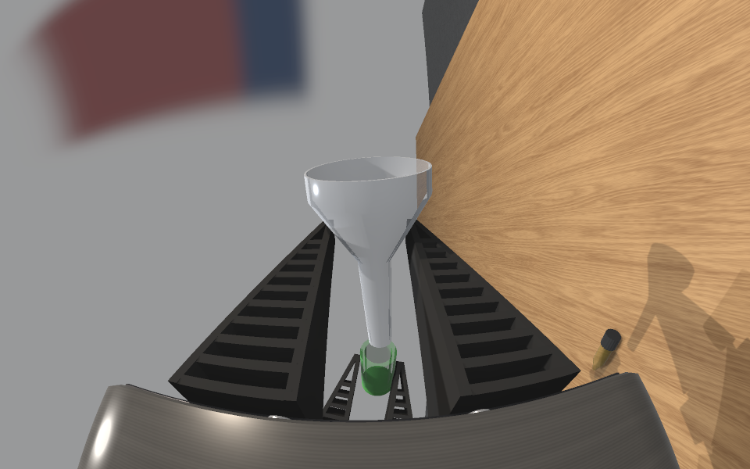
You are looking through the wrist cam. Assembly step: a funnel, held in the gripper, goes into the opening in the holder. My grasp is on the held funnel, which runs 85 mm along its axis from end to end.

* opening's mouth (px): [378, 351]
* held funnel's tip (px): [380, 339]
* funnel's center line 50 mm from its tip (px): [373, 251]
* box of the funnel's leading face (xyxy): [369, 332, 391, 347]
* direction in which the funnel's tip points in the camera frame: [0.06, 0.91, 0.40]
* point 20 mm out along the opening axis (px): [379, 330]
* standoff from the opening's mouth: 21 mm
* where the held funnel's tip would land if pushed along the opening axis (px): [379, 360]

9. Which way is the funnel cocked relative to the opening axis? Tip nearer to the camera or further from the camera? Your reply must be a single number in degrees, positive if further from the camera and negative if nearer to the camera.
-10

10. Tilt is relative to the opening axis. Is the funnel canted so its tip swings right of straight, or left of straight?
Right

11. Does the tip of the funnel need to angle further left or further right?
Further left

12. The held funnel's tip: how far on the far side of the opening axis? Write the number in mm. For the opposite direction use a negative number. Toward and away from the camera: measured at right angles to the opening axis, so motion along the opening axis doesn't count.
-6

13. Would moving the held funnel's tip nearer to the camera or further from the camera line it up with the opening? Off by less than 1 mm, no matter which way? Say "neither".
further
